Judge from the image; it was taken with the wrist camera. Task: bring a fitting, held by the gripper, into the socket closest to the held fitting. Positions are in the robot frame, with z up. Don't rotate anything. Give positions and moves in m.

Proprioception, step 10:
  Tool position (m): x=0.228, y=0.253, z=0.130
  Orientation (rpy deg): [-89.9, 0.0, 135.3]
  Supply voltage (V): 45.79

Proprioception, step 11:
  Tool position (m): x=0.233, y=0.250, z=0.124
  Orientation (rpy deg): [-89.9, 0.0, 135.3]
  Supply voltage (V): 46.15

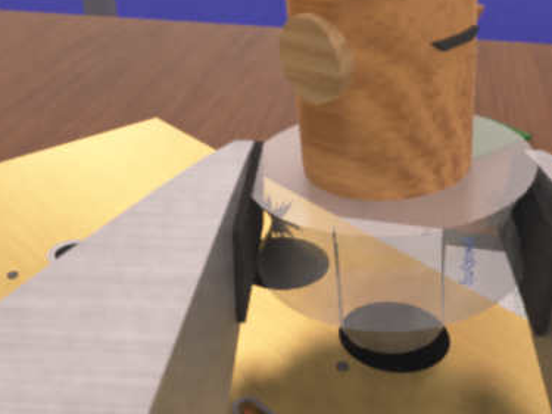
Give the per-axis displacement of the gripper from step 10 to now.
x=0.005, y=-0.003, z=-0.006
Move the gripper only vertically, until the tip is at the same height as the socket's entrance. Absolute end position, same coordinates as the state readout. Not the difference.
x=0.233, y=0.250, z=0.122
